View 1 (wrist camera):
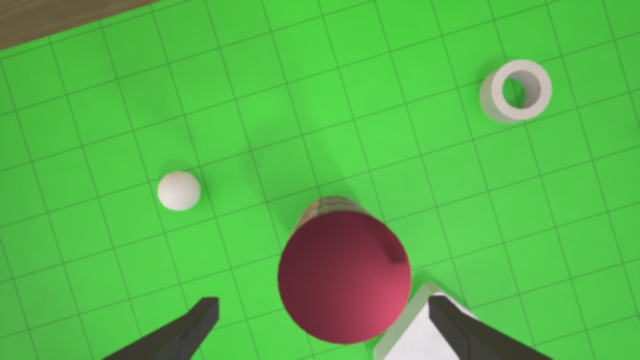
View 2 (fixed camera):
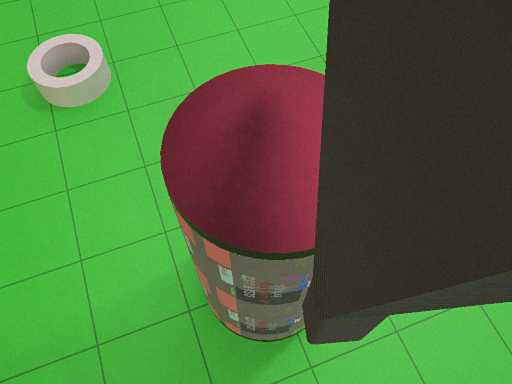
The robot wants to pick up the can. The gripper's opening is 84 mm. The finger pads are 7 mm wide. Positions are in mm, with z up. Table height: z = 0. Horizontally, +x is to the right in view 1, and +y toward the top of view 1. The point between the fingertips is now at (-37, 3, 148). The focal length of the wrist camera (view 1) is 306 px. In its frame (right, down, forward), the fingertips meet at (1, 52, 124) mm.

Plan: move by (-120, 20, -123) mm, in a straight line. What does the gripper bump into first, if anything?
The can
